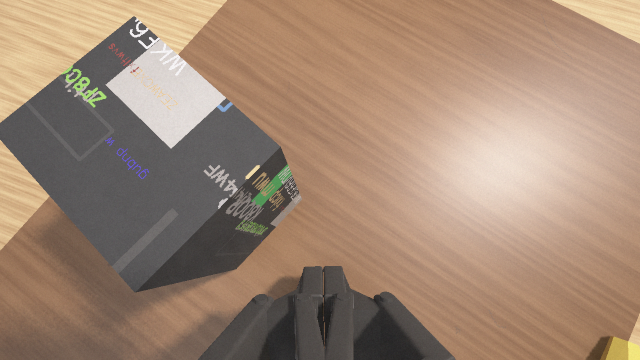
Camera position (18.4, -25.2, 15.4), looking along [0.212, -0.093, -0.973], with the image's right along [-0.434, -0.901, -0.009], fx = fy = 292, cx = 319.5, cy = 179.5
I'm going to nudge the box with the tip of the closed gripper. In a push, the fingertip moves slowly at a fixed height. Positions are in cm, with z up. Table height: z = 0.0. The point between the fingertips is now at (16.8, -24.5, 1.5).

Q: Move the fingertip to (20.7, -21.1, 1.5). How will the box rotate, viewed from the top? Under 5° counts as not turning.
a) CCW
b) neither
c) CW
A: c

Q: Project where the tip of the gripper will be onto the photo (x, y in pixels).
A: (220, 243)

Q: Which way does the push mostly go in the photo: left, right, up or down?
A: left

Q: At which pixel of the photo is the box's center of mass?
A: (198, 176)
